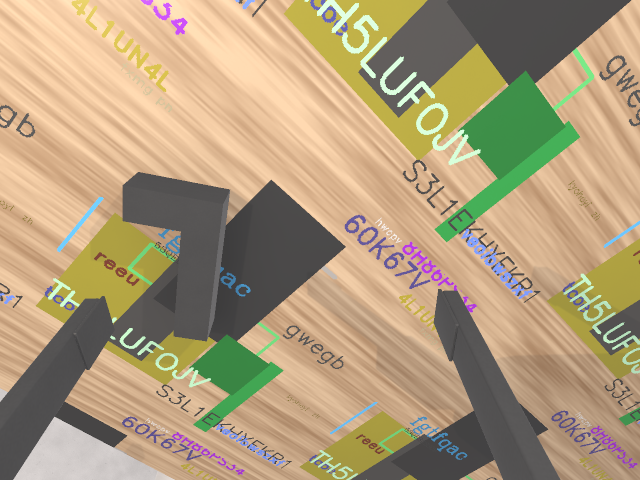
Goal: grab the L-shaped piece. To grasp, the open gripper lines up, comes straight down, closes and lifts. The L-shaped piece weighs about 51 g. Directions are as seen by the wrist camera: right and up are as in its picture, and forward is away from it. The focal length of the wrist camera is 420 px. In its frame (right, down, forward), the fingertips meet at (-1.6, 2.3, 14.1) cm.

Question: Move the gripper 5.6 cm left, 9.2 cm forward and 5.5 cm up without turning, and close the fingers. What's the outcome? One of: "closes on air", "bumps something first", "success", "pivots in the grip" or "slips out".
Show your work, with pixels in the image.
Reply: Open fingertips: (91, 185) and (289, 181)
Their height above the table: 0.5 cm
Way in: clear.
The fingers overlap it by 1.6 cm from their tips.
They meet a corner or a slope.
That's too steep for friction to hold.
Answer: slips out
